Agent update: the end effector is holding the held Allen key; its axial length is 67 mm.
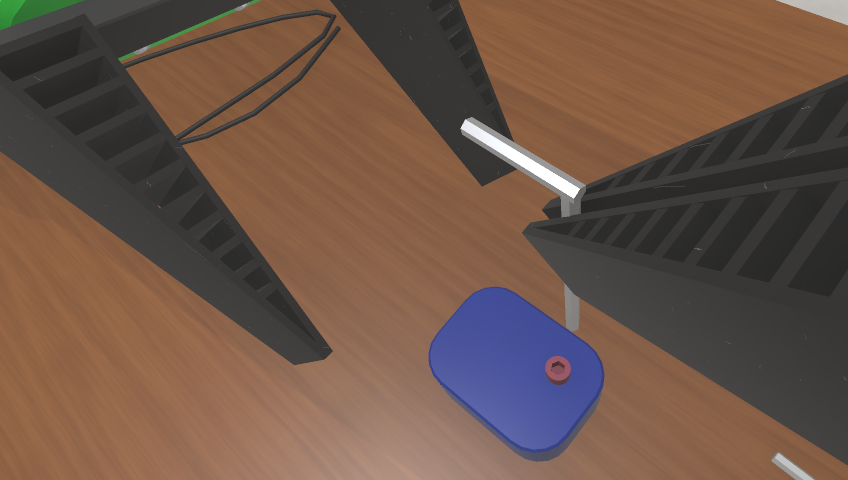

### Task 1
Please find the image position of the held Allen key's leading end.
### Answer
[572, 325]
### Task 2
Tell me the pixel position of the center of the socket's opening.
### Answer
[558, 368]
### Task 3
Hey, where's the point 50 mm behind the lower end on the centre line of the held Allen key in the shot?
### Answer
[571, 234]
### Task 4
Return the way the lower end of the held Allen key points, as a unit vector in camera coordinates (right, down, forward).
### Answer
[0.22, 0.46, 0.86]
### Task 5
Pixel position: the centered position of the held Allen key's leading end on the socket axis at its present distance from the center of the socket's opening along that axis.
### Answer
[557, 353]
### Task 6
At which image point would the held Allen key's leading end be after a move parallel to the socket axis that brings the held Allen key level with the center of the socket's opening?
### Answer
[571, 342]
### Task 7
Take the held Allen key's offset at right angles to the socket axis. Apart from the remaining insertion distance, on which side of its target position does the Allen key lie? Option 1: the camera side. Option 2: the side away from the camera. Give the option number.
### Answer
2
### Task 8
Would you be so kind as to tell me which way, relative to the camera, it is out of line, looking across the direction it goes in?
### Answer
Away from the camera
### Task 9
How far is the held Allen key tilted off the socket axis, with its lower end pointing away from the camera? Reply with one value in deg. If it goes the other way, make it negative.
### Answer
-1
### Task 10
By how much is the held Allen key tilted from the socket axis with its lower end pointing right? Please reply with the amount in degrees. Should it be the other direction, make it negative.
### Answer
1
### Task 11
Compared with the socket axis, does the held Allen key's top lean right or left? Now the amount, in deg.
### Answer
Left, 1°
